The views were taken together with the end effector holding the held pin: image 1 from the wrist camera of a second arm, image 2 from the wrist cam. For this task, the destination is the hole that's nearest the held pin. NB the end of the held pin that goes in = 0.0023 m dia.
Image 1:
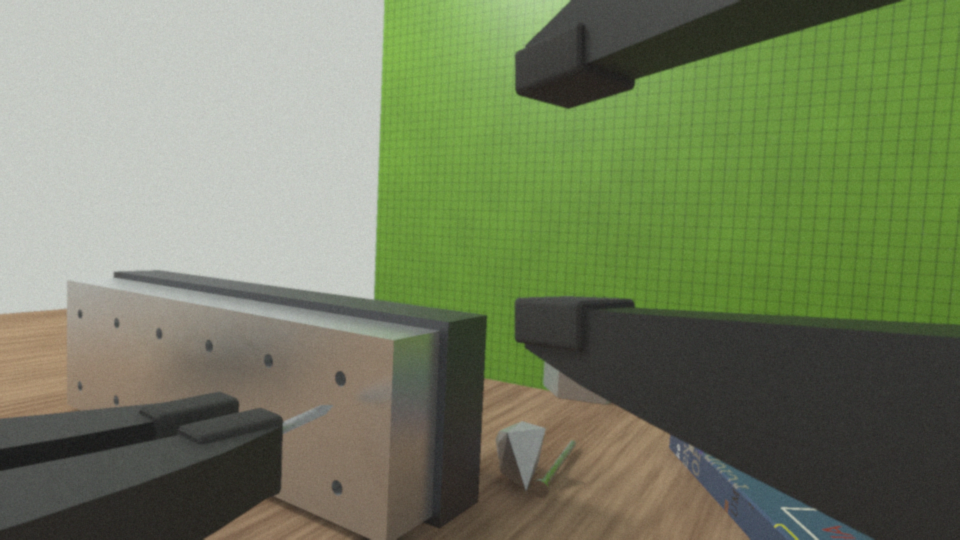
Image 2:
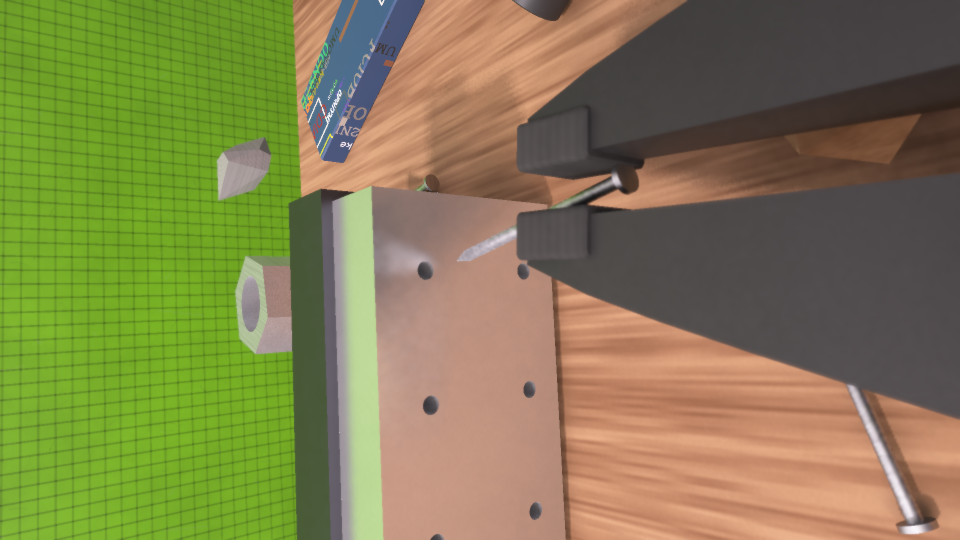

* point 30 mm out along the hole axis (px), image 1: (226, 408)

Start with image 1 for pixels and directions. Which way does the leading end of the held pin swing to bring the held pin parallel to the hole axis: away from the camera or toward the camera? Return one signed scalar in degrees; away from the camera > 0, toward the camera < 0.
-10

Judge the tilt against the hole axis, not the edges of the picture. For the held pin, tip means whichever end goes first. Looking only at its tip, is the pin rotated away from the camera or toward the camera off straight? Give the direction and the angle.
Away from the camera, 10°
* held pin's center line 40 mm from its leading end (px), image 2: (609, 185)
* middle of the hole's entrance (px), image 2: (425, 270)
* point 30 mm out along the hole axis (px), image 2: (526, 255)
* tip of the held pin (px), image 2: (457, 260)
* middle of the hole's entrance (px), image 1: (340, 378)
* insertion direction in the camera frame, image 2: [-0.62, 0.08, 0.78]
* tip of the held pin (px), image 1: (332, 405)
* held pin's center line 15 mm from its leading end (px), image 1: (289, 425)
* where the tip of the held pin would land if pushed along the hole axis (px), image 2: (446, 262)
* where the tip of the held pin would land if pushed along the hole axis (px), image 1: (345, 401)

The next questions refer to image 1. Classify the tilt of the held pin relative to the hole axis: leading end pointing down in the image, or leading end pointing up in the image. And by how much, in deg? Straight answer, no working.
up, 5°
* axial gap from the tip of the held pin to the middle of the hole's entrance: 4 mm
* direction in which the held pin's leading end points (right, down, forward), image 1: [0.36, -0.05, 0.93]

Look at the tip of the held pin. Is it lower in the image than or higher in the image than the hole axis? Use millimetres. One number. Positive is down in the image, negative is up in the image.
6
